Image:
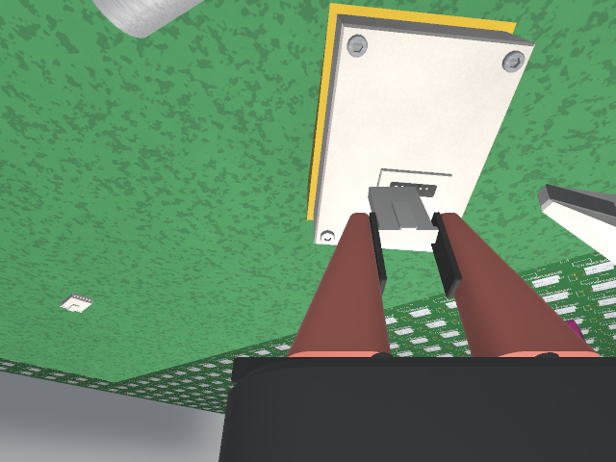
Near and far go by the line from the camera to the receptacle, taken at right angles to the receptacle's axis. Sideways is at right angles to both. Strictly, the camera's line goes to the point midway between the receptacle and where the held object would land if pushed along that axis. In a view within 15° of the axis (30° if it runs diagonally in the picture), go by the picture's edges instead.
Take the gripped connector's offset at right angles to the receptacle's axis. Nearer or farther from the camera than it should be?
nearer
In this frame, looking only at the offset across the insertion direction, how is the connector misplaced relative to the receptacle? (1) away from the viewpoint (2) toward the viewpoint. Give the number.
2
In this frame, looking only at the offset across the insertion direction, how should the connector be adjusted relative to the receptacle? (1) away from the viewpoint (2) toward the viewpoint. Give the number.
1
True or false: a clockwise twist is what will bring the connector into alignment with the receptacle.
True
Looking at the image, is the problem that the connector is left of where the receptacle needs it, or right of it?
It's left of it.
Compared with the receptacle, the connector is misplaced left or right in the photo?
Left
